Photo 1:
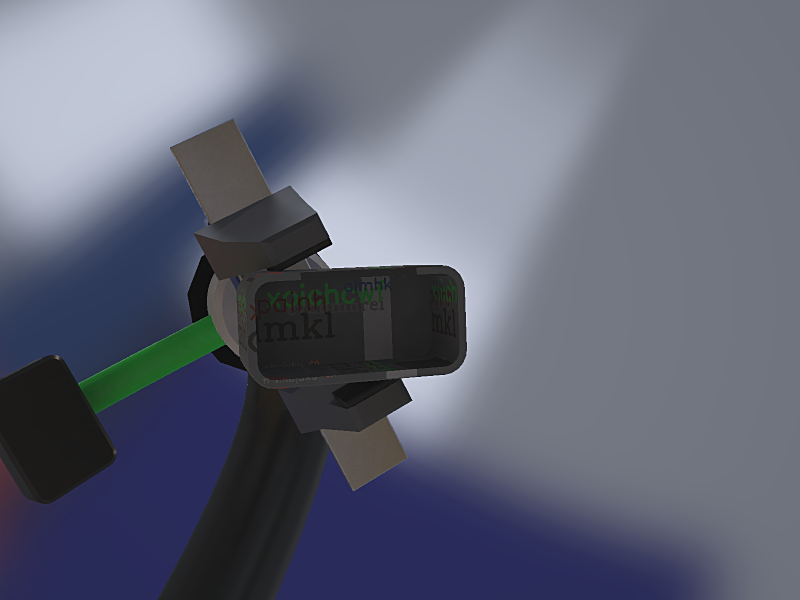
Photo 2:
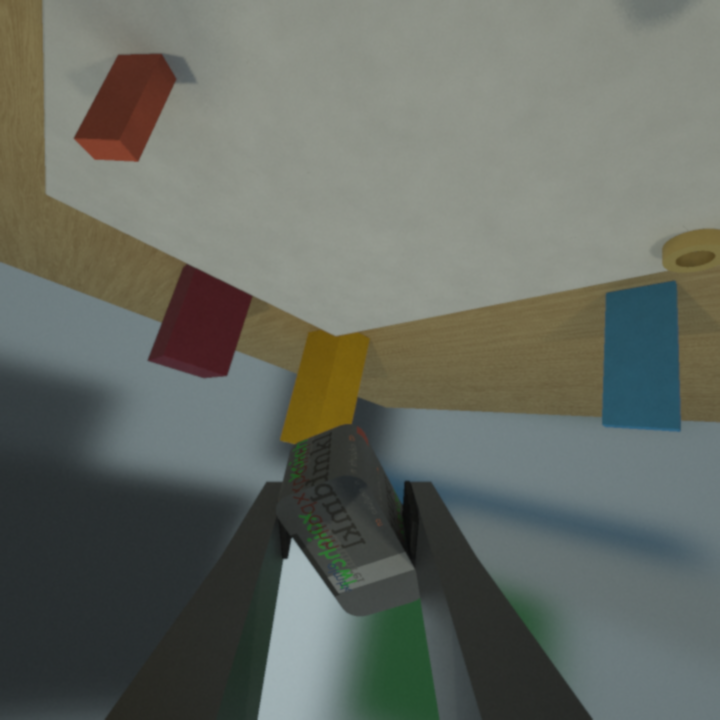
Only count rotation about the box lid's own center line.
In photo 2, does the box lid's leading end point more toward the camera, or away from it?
away
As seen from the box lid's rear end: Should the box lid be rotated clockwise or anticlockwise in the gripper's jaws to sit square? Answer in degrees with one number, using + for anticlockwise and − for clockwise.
-25.0
